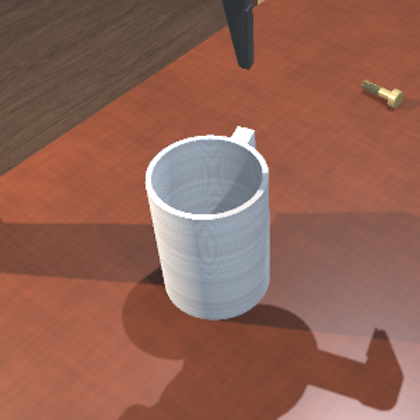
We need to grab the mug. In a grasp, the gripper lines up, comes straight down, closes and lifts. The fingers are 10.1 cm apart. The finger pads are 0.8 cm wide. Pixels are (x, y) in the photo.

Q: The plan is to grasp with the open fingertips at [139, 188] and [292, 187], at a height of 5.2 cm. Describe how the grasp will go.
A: It's held firmly, and lifts cleanly.
